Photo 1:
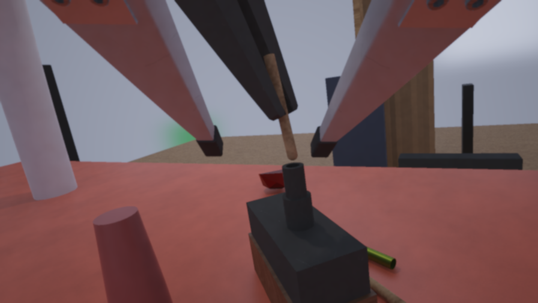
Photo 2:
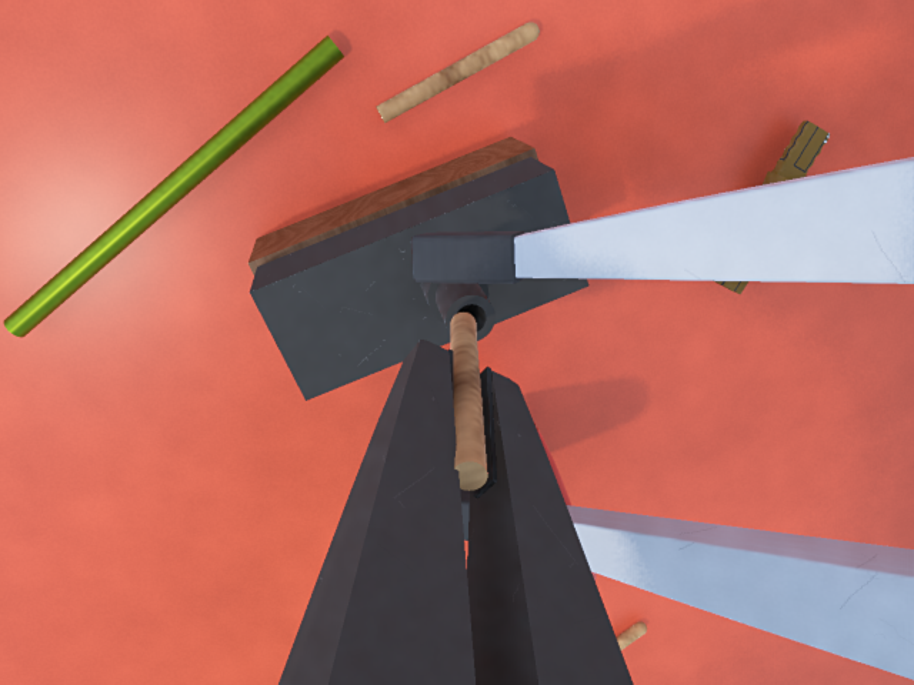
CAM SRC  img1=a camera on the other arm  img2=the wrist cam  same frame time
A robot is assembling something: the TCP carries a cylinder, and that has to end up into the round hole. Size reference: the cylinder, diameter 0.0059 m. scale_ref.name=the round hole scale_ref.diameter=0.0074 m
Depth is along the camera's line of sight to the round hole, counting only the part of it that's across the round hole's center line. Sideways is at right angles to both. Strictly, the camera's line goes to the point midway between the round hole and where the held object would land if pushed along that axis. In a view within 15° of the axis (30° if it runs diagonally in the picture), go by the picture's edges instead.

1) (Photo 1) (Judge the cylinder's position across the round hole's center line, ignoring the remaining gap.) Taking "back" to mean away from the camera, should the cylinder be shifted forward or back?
forward
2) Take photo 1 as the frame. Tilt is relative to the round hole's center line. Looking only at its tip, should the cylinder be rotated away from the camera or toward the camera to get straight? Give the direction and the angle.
Away from the camera, 9°
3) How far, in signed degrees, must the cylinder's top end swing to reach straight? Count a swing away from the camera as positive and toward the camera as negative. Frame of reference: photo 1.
-9°
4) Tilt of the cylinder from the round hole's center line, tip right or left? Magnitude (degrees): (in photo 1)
right, 6 degrees
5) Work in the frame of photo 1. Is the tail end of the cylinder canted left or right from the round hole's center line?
left
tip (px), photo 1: [293, 160]
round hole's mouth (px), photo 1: [292, 165]
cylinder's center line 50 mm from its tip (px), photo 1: [272, 69]
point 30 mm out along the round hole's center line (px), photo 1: [285, 110]
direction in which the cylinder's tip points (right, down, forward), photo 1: [0.23, 0.97, 0.06]
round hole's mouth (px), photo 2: [470, 319]
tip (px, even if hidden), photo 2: [463, 319]
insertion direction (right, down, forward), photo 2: [-0.17, -0.37, 0.91]
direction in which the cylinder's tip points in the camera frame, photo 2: [-0.01, -0.47, 0.88]
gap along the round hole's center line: 2 mm
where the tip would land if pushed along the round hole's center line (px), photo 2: [461, 316]
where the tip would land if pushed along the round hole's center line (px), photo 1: [294, 164]
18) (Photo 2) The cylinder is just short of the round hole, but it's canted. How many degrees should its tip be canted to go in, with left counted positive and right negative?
+11°
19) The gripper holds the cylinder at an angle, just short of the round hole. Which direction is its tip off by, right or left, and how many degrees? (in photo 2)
Right, 11 degrees
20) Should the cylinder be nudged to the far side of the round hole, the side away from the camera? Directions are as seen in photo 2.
Yes
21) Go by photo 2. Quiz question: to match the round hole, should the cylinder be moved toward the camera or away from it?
Away from it
